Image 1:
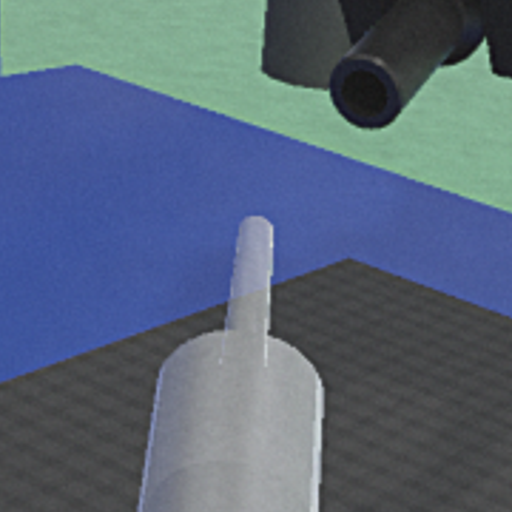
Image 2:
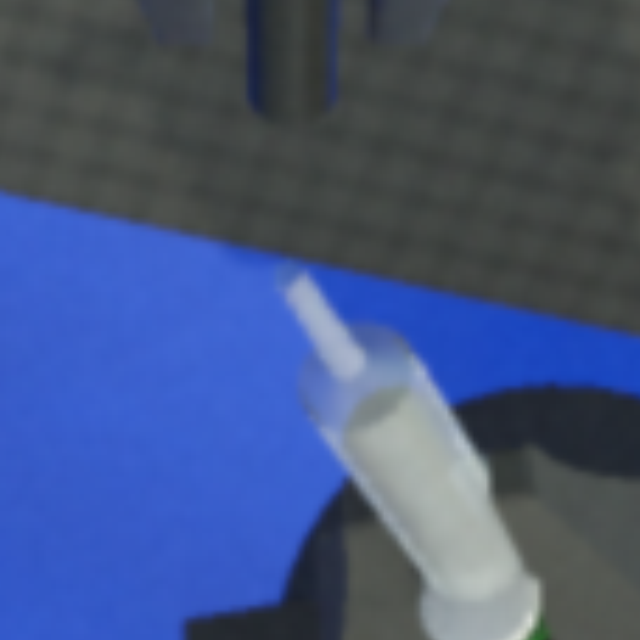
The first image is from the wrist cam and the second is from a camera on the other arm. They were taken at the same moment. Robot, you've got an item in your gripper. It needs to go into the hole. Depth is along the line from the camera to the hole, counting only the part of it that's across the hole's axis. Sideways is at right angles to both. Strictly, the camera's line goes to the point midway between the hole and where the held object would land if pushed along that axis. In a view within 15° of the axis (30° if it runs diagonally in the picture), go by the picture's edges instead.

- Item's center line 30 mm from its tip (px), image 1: [234, 450]

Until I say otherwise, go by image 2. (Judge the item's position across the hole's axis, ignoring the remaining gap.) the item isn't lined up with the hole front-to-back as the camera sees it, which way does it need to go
forward, toward the camera

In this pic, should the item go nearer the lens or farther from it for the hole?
Nearer

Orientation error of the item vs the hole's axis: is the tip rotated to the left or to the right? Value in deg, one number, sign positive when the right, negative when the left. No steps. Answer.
-20

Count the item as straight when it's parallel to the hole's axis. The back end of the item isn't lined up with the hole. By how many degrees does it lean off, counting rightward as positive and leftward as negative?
+20°
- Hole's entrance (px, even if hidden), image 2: [291, 96]
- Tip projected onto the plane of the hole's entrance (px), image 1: [360, 110]
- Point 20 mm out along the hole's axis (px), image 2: [291, 235]

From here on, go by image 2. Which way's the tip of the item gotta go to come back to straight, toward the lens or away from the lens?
Away
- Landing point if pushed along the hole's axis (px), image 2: [287, 82]
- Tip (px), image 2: [288, 275]
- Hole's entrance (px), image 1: [364, 94]
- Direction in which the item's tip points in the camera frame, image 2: [-0.33, -0.56, -0.76]
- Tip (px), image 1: [256, 229]
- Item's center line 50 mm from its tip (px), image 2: [422, 476]
